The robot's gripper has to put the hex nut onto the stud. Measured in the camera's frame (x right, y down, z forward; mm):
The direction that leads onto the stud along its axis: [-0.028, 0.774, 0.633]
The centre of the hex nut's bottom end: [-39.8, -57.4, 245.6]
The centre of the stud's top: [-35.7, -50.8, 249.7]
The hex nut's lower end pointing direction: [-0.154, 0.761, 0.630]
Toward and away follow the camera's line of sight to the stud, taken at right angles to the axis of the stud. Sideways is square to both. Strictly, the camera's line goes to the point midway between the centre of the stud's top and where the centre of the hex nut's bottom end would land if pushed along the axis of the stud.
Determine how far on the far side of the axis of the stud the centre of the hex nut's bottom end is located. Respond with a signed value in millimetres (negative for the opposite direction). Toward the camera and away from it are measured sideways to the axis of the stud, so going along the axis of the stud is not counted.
1.7
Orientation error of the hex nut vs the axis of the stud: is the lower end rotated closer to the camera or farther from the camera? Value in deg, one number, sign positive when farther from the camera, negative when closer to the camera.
1
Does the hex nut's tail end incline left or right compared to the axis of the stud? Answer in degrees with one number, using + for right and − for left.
7
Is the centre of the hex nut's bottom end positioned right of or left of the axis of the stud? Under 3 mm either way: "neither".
left
